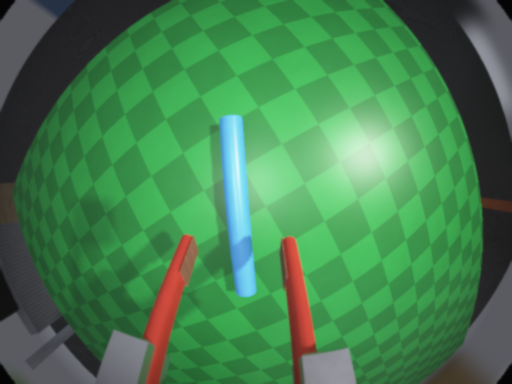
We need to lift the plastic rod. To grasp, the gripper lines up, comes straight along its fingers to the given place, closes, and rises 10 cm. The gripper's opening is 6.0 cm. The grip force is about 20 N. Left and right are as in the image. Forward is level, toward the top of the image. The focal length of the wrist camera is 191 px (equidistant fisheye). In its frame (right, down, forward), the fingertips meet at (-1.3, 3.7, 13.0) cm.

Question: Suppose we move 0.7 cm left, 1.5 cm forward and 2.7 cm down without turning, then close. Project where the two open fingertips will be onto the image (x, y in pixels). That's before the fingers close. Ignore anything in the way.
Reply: (197, 216) and (268, 217)

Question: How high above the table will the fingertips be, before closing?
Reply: 2.1 cm

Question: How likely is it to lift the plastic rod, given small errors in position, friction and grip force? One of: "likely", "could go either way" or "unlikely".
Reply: unlikely

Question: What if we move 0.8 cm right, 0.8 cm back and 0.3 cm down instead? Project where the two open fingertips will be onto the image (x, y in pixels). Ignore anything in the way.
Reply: (209, 252) and (290, 253)

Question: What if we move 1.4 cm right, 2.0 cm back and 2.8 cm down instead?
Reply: (222, 255) and (291, 255)

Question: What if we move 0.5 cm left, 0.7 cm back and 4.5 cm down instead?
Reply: (206, 235) and (269, 236)

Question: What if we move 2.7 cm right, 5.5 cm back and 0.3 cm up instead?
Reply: (235, 308) and (310, 306)

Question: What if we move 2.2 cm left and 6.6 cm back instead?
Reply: (180, 310) and (249, 317)

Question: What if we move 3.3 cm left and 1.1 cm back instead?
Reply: (158, 253) and (233, 259)
